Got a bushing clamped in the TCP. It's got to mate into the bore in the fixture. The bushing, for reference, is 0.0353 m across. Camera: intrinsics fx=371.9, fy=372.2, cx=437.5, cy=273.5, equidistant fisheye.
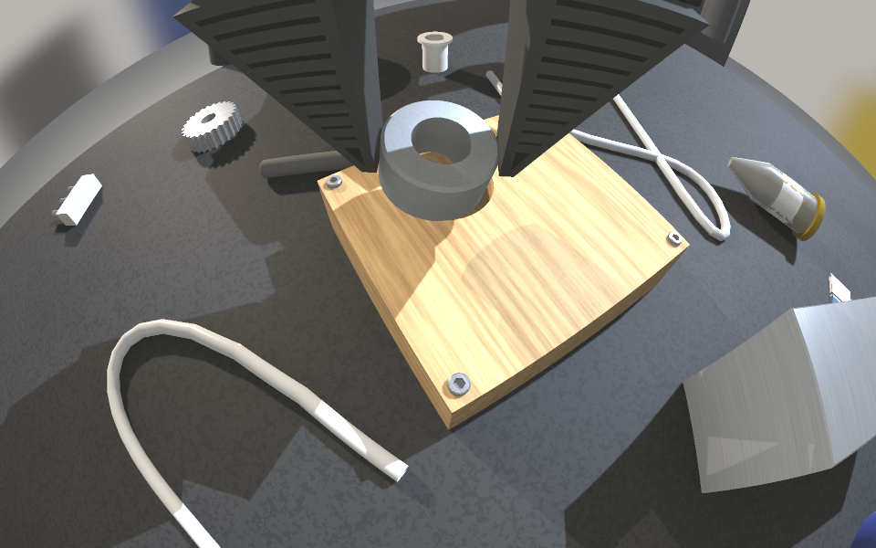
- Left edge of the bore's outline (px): (393, 182)
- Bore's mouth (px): (443, 182)
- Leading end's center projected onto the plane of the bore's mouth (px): (433, 202)
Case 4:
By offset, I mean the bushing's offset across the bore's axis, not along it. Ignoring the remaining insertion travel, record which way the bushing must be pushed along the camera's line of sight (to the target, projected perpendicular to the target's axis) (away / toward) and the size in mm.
Away, 10.3 mm
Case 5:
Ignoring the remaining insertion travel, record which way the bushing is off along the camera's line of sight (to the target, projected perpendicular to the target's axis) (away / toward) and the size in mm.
Toward, 10.3 mm
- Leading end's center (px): (432, 173)
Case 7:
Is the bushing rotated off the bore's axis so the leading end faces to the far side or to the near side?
Far side
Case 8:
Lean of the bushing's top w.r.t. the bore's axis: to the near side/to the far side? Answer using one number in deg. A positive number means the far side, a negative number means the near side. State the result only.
-13
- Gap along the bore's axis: 13.7 mm
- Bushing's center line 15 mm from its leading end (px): (440, 144)
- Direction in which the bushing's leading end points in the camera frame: [-0.17, 0.34, 0.93]
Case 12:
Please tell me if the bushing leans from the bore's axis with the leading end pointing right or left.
Left
